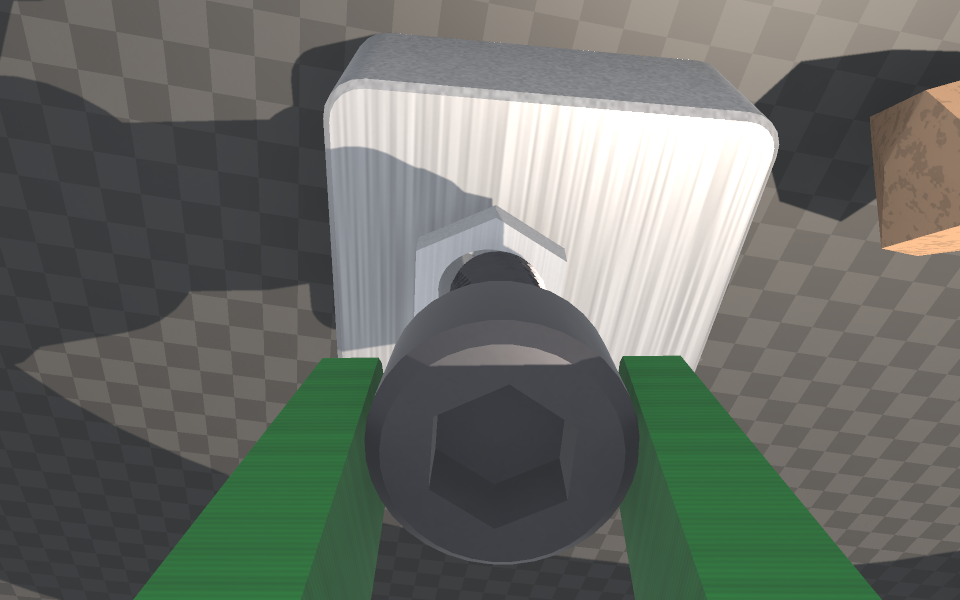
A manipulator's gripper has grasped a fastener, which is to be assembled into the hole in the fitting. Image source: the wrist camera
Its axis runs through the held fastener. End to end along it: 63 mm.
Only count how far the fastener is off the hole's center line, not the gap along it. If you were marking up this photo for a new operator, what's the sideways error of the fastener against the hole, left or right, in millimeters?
Right, 1.9 mm

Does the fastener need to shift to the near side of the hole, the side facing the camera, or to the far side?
far

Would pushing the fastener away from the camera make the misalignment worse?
No

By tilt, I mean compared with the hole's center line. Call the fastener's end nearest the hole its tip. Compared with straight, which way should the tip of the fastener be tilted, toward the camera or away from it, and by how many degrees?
Toward the camera, 18.7°

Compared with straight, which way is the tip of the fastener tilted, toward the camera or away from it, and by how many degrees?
Away from the camera, 18.7°
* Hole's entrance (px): (488, 292)
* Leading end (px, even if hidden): (497, 296)
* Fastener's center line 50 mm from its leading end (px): (500, 407)
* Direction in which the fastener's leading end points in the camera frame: [0.02, -0.29, 0.96]
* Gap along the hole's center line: 4.9 mm
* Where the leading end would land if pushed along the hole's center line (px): (496, 283)
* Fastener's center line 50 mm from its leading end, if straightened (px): (502, 502)
